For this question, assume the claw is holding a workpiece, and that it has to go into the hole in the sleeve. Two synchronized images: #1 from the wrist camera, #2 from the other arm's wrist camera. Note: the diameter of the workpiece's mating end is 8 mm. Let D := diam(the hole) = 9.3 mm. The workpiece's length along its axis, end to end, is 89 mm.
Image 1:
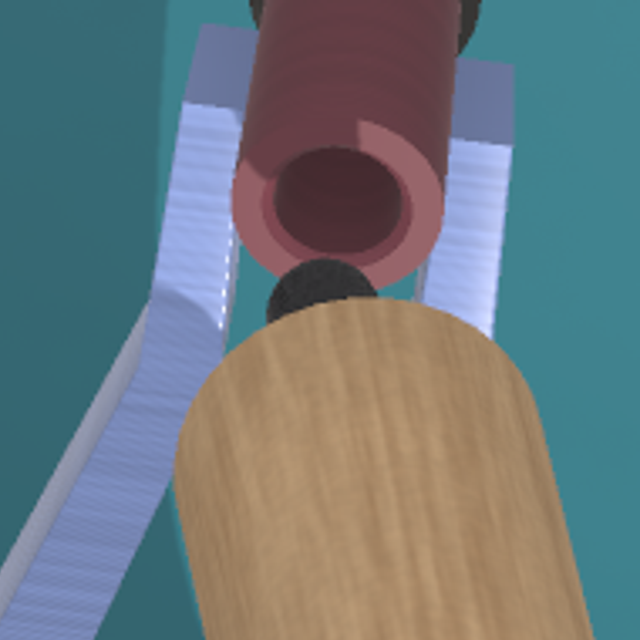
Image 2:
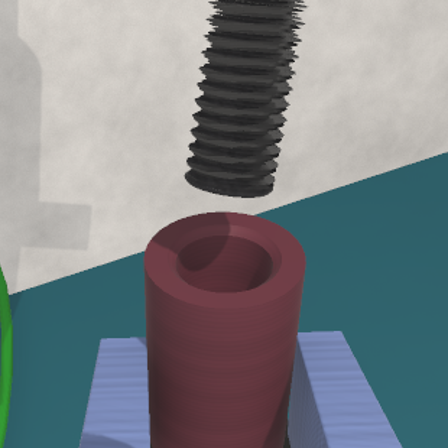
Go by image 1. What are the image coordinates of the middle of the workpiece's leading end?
(322, 309)
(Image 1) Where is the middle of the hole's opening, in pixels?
(336, 209)
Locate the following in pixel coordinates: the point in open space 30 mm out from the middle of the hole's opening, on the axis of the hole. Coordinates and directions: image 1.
(297, 513)
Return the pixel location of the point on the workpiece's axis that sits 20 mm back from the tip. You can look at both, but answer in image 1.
(353, 446)
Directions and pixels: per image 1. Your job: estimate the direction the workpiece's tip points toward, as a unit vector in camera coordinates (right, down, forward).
[-0.07, -0.62, 0.78]
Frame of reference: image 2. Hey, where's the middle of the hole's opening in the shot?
(224, 257)
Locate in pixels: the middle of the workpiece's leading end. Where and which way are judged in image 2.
(228, 185)
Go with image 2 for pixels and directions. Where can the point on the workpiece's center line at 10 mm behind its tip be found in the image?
(248, 65)
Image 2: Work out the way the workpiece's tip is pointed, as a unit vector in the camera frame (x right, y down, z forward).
[-0.12, 0.89, 0.43]
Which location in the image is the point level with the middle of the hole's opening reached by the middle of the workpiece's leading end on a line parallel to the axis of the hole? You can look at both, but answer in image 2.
(224, 267)
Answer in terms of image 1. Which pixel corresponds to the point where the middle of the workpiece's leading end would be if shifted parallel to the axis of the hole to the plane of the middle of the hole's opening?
(332, 227)
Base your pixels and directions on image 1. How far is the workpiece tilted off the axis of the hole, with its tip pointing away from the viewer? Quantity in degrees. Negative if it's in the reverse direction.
17
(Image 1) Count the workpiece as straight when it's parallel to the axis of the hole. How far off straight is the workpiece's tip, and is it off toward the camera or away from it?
17°, away from the camera
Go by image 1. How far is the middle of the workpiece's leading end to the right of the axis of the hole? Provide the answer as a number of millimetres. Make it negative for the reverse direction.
-0.1
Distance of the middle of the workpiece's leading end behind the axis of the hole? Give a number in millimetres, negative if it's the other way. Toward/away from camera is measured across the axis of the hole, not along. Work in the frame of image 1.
1.6
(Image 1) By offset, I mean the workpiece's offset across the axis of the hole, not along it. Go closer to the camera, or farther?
Closer.
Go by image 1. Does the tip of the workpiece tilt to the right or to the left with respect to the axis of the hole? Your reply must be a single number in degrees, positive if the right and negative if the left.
-9
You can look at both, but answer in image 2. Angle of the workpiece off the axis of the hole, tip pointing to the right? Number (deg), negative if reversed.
-7
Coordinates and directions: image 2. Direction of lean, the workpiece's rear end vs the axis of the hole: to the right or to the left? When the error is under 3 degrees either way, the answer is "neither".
Right
